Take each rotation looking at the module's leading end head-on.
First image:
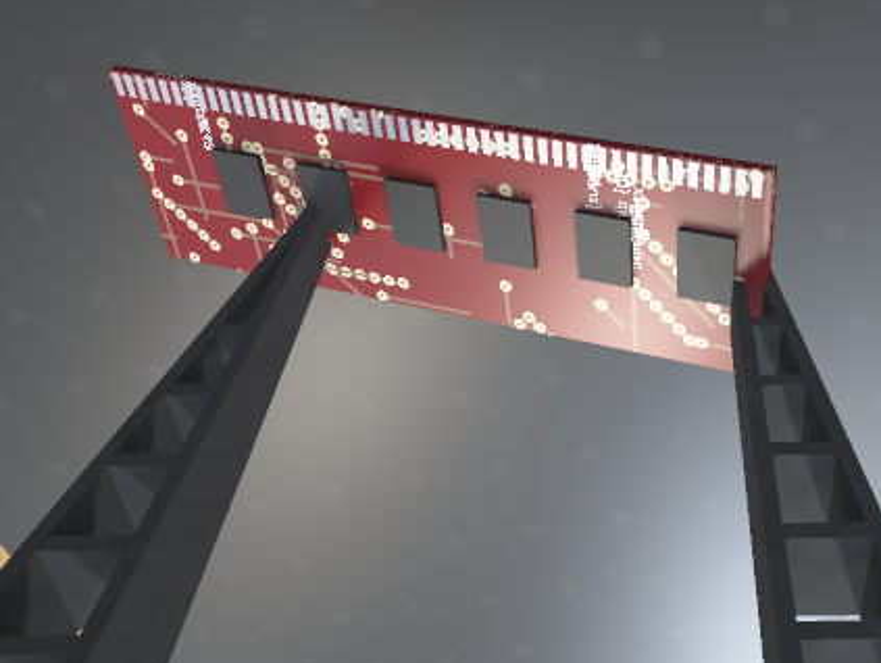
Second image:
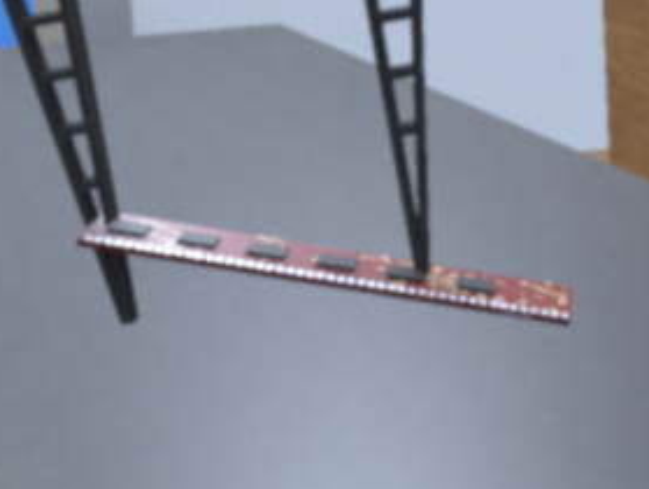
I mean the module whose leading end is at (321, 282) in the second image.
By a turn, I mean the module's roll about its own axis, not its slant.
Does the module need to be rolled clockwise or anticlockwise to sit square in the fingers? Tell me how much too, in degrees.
anticlockwise, 19°
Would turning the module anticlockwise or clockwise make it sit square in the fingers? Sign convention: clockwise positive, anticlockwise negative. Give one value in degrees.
-19
